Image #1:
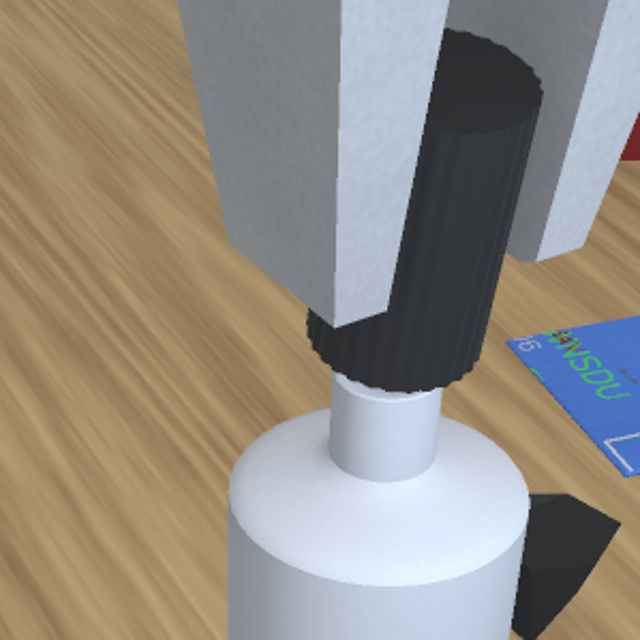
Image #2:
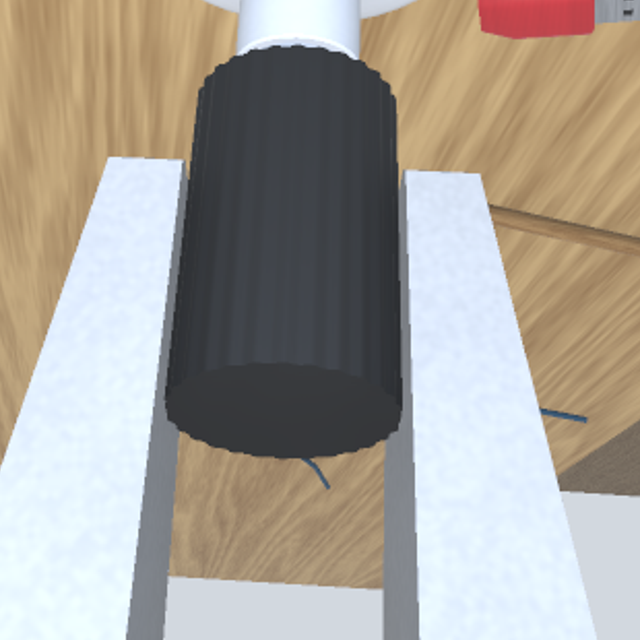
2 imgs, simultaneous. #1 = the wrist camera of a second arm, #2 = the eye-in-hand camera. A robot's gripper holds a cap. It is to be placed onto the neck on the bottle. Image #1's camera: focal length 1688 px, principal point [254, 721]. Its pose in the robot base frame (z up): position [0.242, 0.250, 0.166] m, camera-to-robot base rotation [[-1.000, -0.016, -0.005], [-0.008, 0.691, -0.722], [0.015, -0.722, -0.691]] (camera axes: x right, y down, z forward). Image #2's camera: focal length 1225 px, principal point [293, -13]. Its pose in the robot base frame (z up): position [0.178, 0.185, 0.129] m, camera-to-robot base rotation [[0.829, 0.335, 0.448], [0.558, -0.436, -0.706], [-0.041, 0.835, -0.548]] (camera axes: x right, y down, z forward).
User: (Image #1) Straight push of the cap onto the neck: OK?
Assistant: No. Swing the cap's back end 5° left and 6° farther from the camera, pivoting on its leading end. Then slide it straight on.
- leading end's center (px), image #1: [393, 335]
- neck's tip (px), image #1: [388, 369]
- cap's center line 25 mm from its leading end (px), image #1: [439, 98]
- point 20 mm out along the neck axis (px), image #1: [403, 177]
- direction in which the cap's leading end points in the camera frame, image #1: [-0.09, 0.63, 0.77]
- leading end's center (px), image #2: [296, 107]
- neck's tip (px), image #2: [297, 68]
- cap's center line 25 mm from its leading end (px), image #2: [284, 388]
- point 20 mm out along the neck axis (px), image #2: [287, 289]
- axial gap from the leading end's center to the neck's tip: 4.1 mm
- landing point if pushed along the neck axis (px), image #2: [298, 65]
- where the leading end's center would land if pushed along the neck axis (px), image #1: [390, 372]
